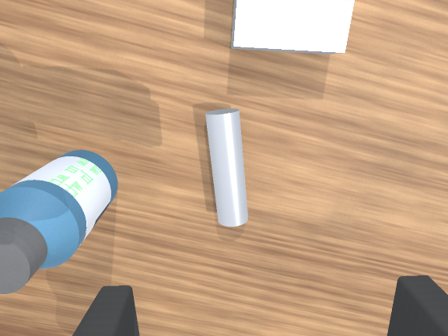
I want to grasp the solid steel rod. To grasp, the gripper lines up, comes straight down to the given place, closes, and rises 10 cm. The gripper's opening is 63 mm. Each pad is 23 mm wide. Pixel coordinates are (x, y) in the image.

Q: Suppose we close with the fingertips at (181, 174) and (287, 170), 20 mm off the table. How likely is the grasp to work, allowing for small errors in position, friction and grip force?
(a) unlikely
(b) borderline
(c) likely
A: a
